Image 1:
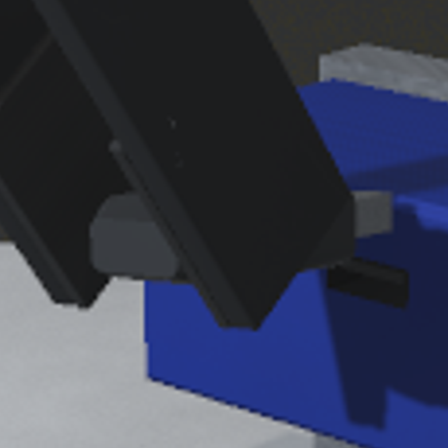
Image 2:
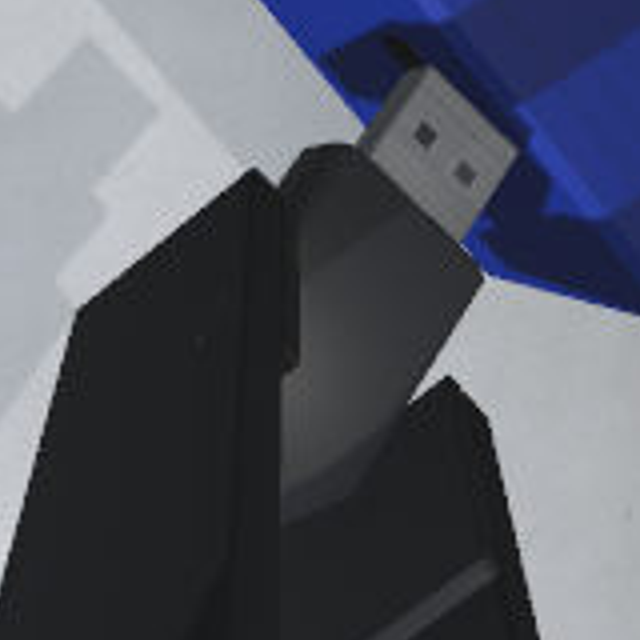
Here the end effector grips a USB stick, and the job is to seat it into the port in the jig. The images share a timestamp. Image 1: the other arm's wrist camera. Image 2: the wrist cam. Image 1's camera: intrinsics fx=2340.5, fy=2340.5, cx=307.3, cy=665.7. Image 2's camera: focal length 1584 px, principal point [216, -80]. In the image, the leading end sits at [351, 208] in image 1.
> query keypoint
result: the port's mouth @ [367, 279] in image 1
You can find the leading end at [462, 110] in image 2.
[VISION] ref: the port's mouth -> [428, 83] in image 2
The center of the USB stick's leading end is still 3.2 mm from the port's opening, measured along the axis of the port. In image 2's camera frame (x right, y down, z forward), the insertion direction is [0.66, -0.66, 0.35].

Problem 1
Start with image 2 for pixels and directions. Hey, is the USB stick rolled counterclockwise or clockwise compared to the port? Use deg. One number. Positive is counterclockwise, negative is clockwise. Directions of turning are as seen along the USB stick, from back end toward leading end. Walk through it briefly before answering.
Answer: Across its leading end, its midline runs from [418, 66] to [506, 153]
Matched to the port, that would run from [423, 66] to [501, 154]
So it's rolled about 7° counterclockwise
Answer: +7
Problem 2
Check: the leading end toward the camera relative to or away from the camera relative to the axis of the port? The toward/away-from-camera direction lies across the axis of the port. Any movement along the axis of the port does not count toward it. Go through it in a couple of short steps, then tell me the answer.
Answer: Image 2: leading end at [462, 110], port at [428, 83]
Image 1: leading end at [351, 208], port at [367, 279]
Let g be the gap along the axis, d the offset away from image 2's camera, and s the offset to the right in image 2
s ≈ 4.1 mm
In image 2 it looks -0.2 mm out along the axis: 0.93 g + 0.36 d - 0.01 s = -0.2
In image 1 it looks -8.5 mm across the axis (down is positive): 1.0 d + 0.03 s = -8.5
Solving: g = 3.2 mm, d = -8.6 mm
Answer: Toward
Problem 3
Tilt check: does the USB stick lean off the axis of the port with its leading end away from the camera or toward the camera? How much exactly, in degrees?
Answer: Away, 5 deg
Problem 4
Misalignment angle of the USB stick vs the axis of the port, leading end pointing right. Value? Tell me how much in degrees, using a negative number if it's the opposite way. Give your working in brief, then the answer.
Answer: Leading end at [462, 110]
30 mm back along its center line: [285, 375]
If it were straight, that would be at [251, 357]
The difference has a component of 36.9 px right
At about 12.02 px/mm, that's 36.9 / 12.02 = 3.1 mm
Its back end leans asin(3.1 / 30) = 6° that way, so its leading end points left
Answer: -6
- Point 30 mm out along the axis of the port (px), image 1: [204, 343]
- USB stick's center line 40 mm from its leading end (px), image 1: [135, 247]
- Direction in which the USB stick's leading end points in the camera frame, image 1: [0.59, -0.25, 0.77]
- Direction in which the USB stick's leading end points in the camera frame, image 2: [0.57, -0.69, 0.45]
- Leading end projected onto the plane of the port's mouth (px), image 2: [483, 86]
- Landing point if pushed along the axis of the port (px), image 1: [367, 202]
